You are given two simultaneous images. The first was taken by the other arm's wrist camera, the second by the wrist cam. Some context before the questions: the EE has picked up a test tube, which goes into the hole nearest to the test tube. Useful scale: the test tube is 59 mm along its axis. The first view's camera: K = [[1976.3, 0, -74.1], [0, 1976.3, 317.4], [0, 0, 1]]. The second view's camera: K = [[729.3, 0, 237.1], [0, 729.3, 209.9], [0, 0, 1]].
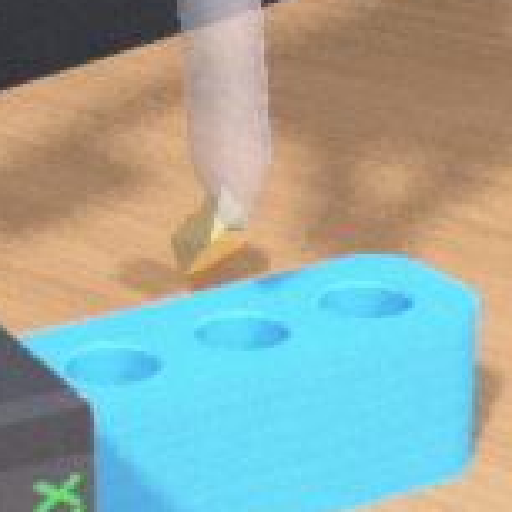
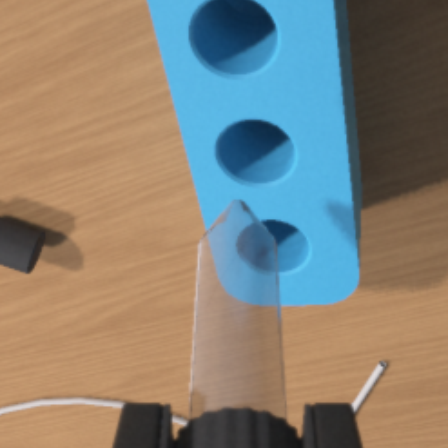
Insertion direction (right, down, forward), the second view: [0.15, -0.62, 0.77]
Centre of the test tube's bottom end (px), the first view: (234, 228)

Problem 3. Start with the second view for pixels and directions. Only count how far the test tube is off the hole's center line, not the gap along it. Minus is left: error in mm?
-1 mm

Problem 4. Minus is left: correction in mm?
1 mm
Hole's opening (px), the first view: (241, 330)

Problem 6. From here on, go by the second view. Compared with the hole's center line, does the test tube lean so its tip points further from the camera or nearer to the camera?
Further
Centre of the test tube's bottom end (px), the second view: (237, 206)
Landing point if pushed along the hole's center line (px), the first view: (234, 333)
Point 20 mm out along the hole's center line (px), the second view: (241, 220)
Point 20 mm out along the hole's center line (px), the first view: (241, 215)
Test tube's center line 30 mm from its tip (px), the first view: (222, 41)
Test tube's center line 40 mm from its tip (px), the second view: (237, 398)
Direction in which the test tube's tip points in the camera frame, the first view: [0.10, 0.96, 0.26]
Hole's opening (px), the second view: (256, 154)

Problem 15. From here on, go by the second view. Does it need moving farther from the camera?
Yes.

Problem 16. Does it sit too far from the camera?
No.

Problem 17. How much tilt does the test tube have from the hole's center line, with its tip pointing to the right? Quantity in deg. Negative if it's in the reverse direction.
-8
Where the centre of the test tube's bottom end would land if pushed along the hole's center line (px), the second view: (252, 147)

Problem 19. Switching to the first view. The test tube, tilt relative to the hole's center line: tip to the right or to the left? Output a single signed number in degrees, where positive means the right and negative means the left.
4
